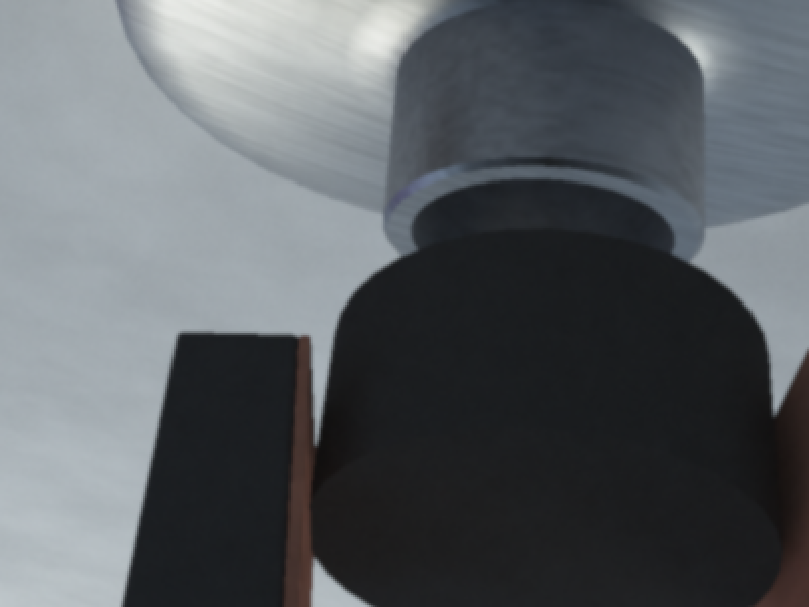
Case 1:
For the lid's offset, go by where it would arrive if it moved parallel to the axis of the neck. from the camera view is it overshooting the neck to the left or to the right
to the right
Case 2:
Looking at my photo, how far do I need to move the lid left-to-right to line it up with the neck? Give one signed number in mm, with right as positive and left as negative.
-1 mm
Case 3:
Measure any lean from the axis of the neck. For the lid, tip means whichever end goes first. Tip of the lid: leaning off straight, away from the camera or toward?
Away
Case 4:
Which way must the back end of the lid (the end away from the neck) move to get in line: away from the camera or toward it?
Away from the camera
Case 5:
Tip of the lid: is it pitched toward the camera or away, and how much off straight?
Away, 13°
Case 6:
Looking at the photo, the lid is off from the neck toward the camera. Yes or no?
Yes
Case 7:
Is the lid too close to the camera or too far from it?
Too close
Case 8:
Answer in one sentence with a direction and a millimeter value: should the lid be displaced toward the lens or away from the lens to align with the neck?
It should be displaced 7 mm away from the lens.
